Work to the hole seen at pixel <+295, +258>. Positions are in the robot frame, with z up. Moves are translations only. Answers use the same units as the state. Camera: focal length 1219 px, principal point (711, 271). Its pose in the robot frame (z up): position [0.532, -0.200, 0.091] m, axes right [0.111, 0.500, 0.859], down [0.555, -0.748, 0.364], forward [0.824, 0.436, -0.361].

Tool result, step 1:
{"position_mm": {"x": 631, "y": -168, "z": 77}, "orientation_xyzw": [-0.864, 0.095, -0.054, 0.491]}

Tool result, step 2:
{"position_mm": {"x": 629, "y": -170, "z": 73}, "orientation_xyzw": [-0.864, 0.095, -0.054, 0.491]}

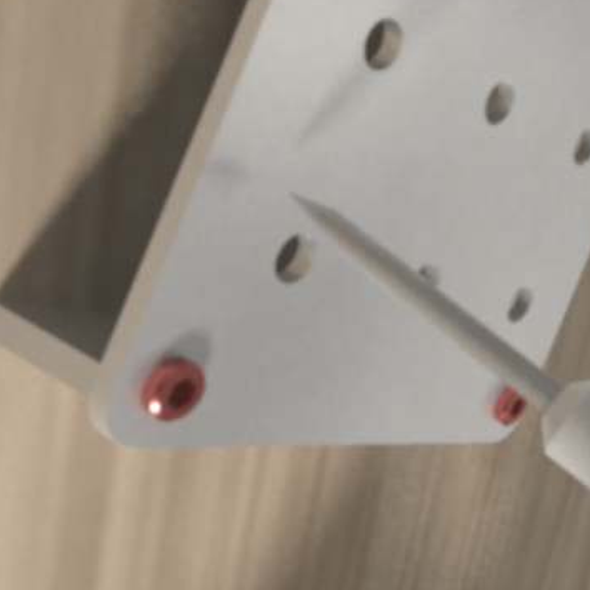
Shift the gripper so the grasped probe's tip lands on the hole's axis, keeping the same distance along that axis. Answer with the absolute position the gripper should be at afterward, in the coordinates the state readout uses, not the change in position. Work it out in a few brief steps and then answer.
Now at {"x": 629, "y": -170, "z": 73}
Move by {"x": 9, "y": -2, "z": 0}
x: 629 + 9 = 638
y: -170 - 2 = -172
z: 73 + 0 = 73
Answer: {"x": 638, "y": -172, "z": 73}
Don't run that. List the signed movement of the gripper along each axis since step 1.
{"x": -2, "y": -2, "z": -4}
